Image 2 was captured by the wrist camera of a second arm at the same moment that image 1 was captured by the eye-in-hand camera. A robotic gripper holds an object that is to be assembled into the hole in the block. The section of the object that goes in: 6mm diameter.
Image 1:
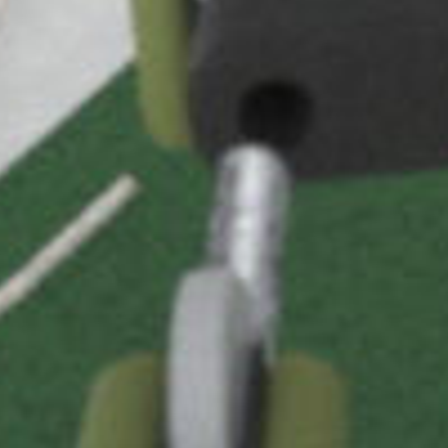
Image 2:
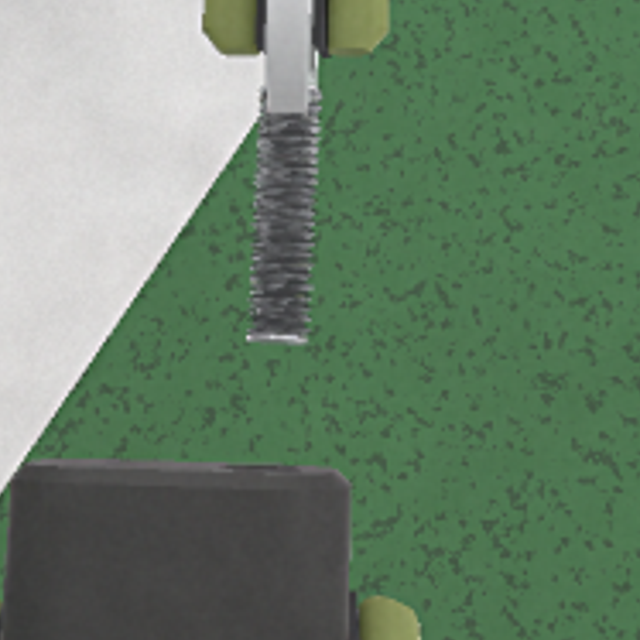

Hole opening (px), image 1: [276, 117]
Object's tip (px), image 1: [253, 177]
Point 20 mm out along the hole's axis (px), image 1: [265, 242]
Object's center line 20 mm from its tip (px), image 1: [234, 333]
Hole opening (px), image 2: [258, 468]
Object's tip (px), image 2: [277, 342]
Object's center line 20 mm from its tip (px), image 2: [289, 121]
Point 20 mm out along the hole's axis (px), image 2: [266, 238]
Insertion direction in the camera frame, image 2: [-0.03, 0.98, -0.20]
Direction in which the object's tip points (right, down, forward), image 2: [-0.05, 0.97, -0.25]
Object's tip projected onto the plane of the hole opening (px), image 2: [274, 469]
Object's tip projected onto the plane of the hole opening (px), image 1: [260, 113]

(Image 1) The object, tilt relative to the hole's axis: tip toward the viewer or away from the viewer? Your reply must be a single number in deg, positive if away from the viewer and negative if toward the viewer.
-3

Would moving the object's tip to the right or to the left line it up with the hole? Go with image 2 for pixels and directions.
Left
